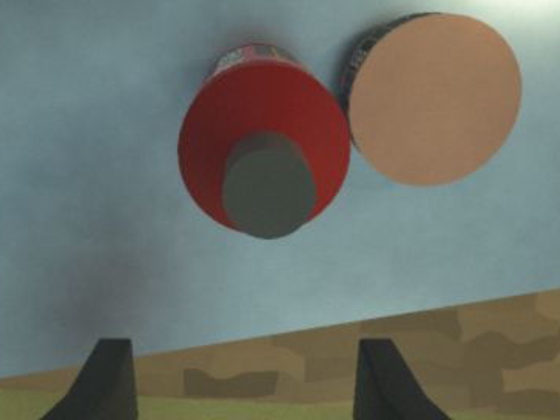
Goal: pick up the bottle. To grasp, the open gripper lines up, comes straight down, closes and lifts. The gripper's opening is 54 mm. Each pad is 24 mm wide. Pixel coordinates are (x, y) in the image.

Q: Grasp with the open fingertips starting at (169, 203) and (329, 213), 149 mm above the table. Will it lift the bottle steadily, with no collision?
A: Yes.
